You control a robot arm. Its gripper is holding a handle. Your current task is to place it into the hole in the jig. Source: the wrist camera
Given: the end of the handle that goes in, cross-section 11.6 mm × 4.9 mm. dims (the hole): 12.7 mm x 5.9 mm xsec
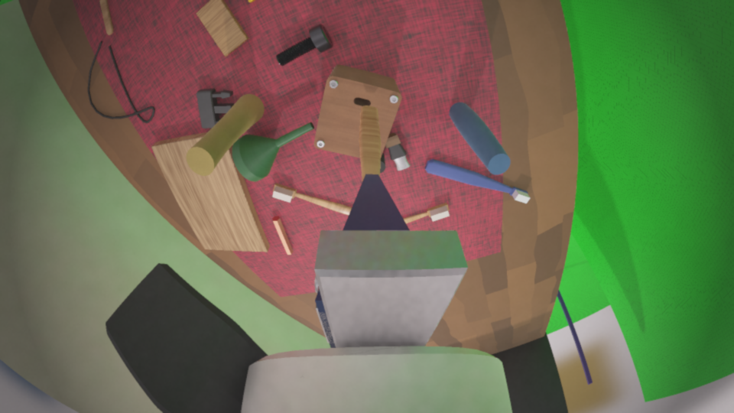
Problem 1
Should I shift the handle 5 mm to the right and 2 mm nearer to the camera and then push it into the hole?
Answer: Not yet. That move goes the wrong way. Roll the handle 8° clockwise, as seen from its tail end. Shift the handle 5 mm to the left and 2 mm nearer to the camera. Then guide it straight in.
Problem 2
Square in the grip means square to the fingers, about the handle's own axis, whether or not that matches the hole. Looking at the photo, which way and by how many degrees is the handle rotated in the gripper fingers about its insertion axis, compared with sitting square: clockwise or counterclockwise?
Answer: clockwise, 6°
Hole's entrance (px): (362, 102)
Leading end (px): (369, 107)
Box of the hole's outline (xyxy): [353, 97, 370, 107]
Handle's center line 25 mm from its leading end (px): (369, 121)
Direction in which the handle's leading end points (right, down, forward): [-0.01, -0.67, 0.75]
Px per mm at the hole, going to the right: 1.4
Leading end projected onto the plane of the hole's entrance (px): (369, 104)
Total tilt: 0°
